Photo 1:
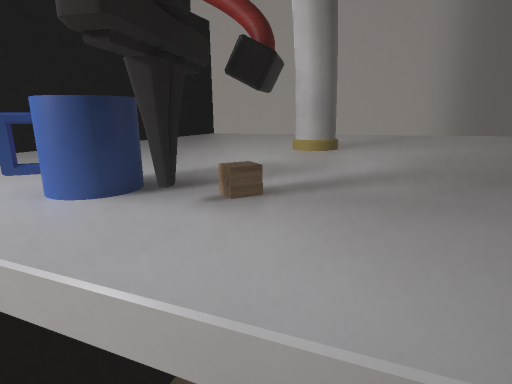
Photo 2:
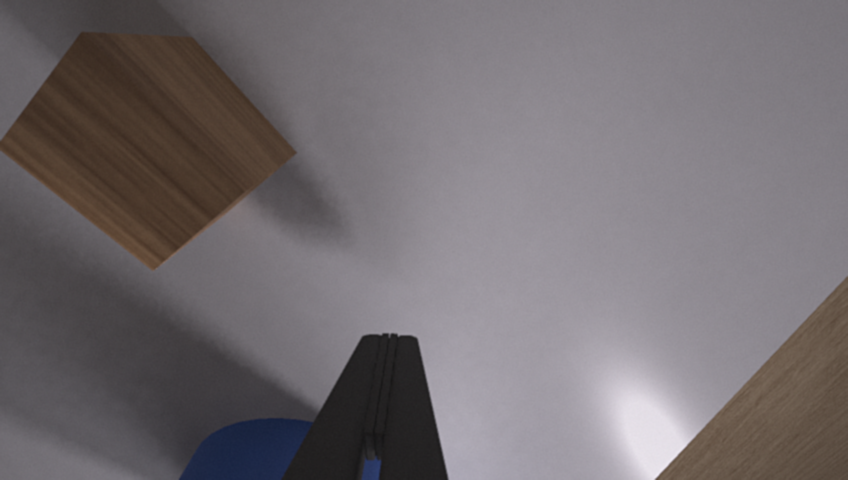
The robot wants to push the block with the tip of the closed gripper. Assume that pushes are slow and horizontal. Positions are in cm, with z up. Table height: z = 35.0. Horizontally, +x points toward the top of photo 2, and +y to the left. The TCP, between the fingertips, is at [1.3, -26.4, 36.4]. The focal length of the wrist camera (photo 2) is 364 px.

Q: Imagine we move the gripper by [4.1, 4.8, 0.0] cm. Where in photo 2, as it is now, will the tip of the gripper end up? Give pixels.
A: [145, 187]

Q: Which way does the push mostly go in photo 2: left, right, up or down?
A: left

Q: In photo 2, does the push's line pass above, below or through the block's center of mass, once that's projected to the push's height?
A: Below it

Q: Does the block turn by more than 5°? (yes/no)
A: yes

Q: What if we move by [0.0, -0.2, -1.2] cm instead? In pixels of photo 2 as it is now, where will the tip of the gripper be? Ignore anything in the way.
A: [403, 313]
